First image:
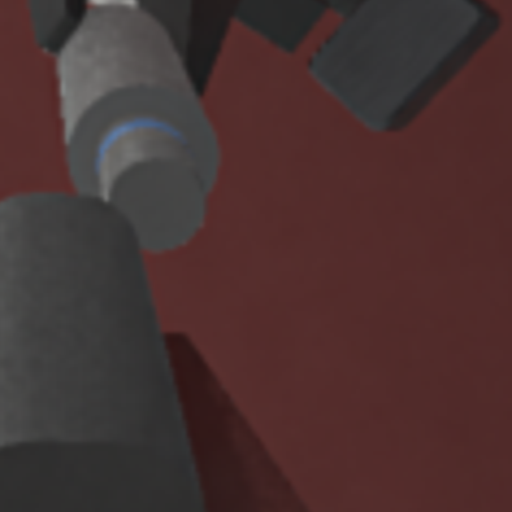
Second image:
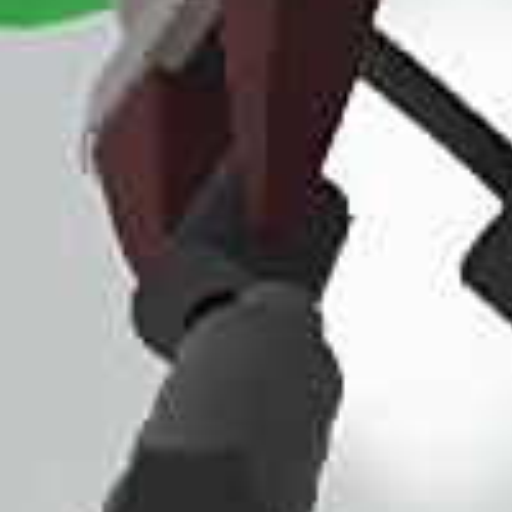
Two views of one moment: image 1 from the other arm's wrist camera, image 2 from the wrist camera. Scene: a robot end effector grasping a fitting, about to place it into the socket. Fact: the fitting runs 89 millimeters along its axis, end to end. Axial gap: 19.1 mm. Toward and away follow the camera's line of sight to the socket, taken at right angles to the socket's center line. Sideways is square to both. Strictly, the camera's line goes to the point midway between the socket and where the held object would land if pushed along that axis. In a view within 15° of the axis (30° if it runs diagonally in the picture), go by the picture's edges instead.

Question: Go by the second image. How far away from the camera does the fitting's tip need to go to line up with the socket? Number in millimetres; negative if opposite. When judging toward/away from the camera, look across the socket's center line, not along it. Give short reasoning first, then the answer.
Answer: The second image: tip at (279, 325), socket at (227, 334)
The first image: tip at (155, 204), socket at (56, 277)
Let g be the gap along the axis, d the offset away from the second image's camera, and s the offset to the right in the second image
s ≈ 6.9 mm
In the second image it looks -5.2 mm out along the axis: 0.42 g + 0.91 d - 0.03 s = -5.2
In the first image it looks 15.7 mm across the axis (right is positive): -0.97 d + 0.25 s = 15.7
Solving: g = 19.3 mm, d = -14.4 mm
Answer: 14.4
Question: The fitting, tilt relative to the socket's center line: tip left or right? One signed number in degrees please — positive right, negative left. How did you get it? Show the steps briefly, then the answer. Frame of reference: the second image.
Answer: Tip at (279, 325)
30 mm back along its center line: (248, 408)
If it were straight, that would be at (242, 404)
The difference has a component of 7.3 px right
At about 7.11 px/mm, that's 7.3 / 7.11 = 1.0 mm
Its tail end leans asin(1.0 / 30) = 2° that way, so its tip points left
Answer: -2
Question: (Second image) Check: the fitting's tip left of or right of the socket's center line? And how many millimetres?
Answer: right, 6.9 mm
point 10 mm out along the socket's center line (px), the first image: (54, 250)
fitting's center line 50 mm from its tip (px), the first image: (128, 106)
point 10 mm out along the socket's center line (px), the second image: (215, 357)
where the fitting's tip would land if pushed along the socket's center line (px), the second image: (298, 282)
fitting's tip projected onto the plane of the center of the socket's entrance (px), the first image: (170, 252)
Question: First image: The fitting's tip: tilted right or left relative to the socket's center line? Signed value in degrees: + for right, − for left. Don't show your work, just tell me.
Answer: 0
